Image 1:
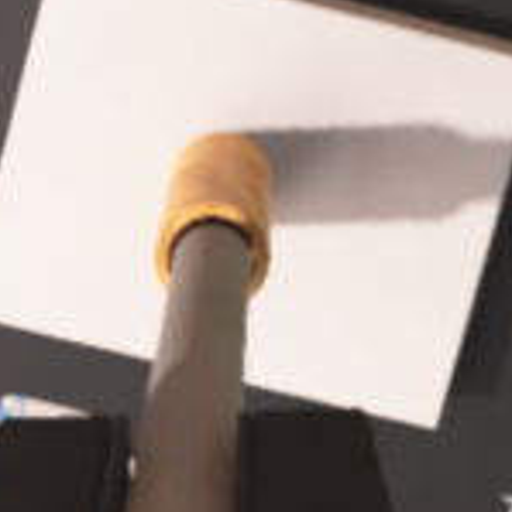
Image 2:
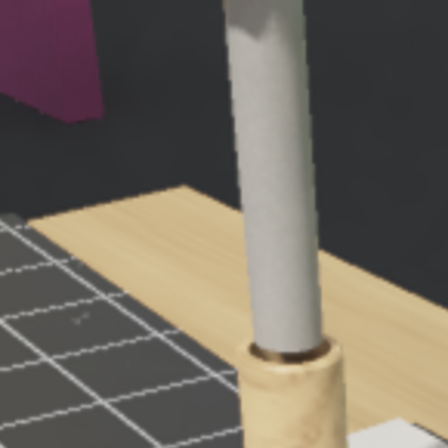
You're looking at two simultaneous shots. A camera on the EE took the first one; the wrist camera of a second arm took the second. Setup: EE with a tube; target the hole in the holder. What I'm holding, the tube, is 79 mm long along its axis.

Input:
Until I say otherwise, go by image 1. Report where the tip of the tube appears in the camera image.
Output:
(212, 262)
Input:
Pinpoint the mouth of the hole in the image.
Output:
(212, 259)
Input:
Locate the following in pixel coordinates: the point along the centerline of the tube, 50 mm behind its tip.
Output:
(184, 490)
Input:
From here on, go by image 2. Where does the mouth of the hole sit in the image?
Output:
(289, 347)
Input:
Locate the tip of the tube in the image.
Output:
(288, 338)
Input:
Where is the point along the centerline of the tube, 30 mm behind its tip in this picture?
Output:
(270, 92)
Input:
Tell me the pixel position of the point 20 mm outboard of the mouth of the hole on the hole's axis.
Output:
(278, 189)
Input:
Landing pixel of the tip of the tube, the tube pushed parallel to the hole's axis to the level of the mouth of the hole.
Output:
(289, 347)
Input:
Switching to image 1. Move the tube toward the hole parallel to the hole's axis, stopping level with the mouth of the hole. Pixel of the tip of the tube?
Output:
(212, 258)
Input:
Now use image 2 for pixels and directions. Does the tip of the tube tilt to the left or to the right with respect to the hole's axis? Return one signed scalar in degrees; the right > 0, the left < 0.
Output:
0
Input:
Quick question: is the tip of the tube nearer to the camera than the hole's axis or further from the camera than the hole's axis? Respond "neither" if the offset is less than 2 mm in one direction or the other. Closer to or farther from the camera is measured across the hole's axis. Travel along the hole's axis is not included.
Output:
neither
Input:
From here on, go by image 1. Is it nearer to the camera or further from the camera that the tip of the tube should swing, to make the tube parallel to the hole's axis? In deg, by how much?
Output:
0°
